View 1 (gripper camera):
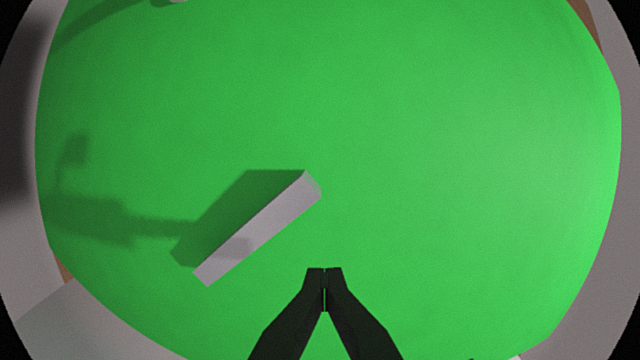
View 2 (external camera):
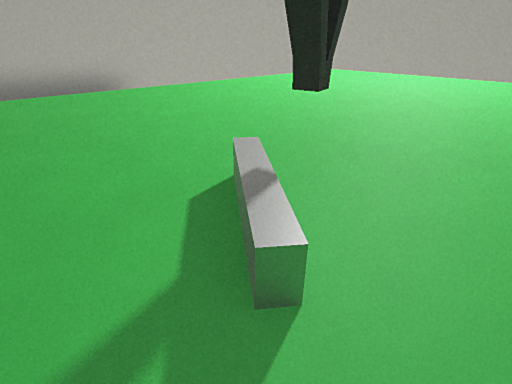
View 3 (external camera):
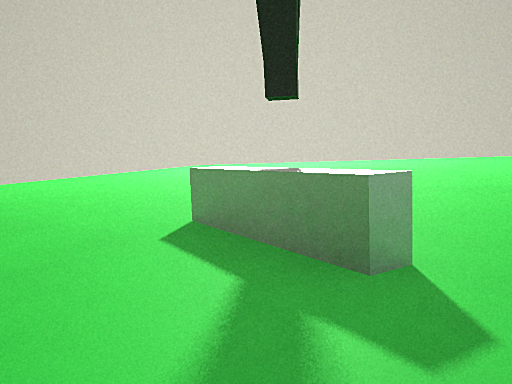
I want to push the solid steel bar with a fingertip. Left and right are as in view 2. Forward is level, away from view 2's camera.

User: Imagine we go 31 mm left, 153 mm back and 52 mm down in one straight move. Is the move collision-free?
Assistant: No
